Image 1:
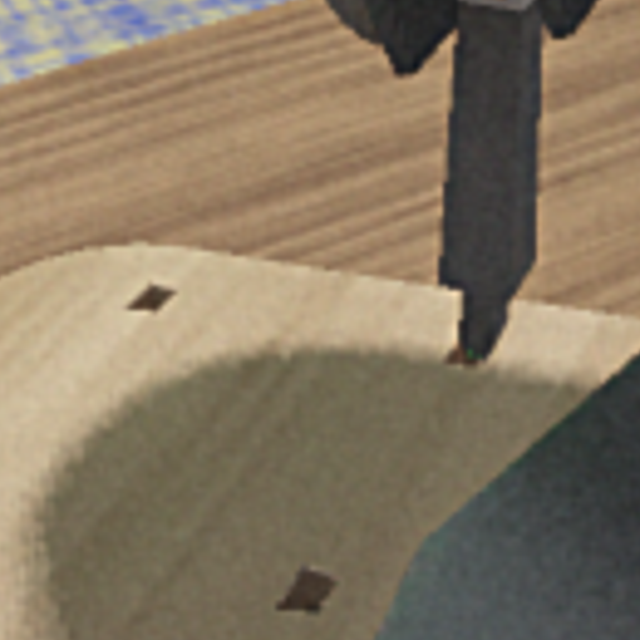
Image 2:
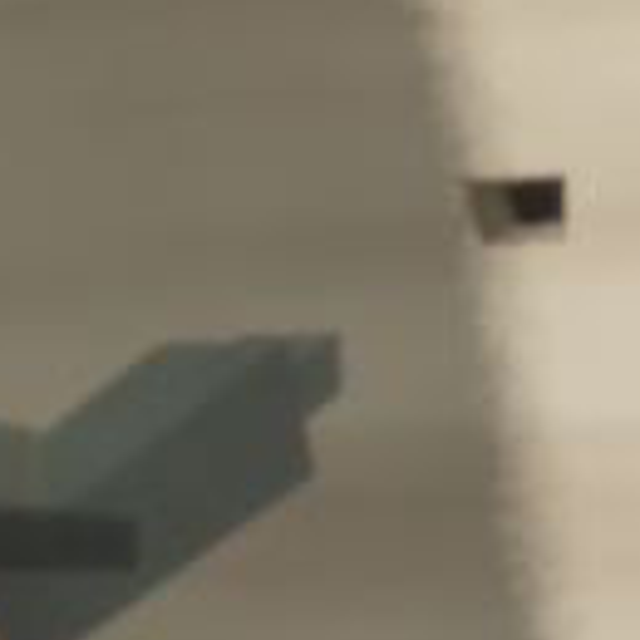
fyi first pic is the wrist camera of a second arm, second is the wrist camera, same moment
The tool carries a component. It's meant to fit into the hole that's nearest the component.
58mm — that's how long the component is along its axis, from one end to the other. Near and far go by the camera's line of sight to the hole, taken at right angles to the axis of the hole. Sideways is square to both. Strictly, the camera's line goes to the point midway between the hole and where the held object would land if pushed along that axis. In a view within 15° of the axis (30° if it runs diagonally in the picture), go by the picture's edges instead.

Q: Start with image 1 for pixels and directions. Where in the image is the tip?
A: (483,354)
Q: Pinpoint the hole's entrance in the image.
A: (469,350)
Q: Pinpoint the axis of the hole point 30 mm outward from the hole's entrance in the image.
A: (461,70)
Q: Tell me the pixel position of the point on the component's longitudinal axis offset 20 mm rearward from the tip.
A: (492,167)
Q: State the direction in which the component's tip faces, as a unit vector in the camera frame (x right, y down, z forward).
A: [-0.10, 0.81, 0.57]
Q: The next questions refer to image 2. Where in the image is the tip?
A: (323,344)
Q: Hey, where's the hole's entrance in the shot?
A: (517,213)
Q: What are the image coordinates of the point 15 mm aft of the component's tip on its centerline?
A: (174,455)
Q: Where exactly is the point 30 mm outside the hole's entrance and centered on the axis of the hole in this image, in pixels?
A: (239,379)
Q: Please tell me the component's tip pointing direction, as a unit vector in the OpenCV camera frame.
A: [0.38, -0.45, 0.81]
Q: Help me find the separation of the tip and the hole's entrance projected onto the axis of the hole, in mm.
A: 5.8
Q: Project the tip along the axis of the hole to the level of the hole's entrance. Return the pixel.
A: (373,314)
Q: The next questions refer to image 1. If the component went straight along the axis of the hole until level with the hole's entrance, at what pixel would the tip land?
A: (485,407)
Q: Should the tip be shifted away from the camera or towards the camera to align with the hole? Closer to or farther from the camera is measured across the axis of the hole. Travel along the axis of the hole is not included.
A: away
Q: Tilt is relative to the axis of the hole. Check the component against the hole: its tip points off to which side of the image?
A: Left
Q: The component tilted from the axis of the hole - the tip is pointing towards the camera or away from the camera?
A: away
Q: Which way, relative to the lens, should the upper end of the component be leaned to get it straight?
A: Away from the lens
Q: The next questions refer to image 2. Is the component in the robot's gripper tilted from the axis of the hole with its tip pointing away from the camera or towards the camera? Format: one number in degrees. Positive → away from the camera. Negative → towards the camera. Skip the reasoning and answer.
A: -4
